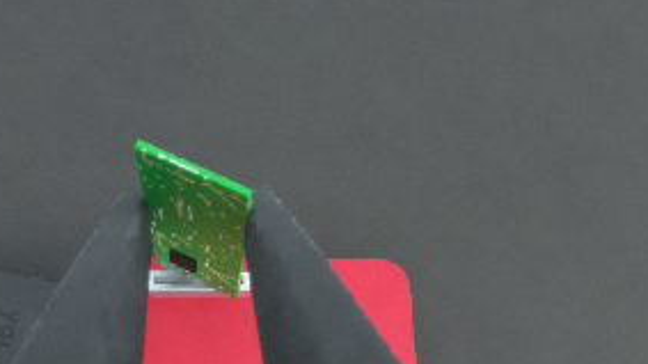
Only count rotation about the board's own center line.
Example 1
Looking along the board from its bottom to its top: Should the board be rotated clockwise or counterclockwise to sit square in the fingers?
clockwise
